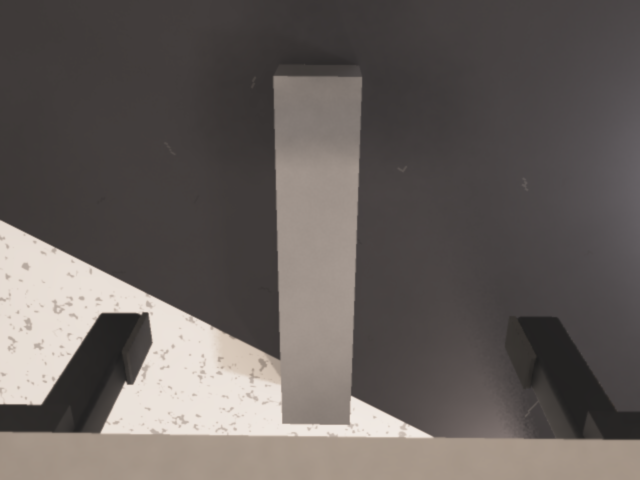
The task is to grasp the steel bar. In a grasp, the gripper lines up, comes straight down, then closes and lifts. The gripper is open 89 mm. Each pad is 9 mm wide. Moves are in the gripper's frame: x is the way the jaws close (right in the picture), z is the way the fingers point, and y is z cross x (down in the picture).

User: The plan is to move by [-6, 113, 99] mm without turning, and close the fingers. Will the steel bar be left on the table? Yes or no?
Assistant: Yes

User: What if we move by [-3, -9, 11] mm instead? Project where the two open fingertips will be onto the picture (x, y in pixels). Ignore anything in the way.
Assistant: [146, 275] and [486, 278]

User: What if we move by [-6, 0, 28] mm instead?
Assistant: [156, 275] and [461, 278]

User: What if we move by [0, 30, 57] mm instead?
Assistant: [203, 310] and [453, 313]

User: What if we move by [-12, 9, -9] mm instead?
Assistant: [95, 379] and [460, 383]

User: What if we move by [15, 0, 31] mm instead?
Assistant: [229, 270] and [529, 272]

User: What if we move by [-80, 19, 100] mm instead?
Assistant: [30, 232] and [243, 234]
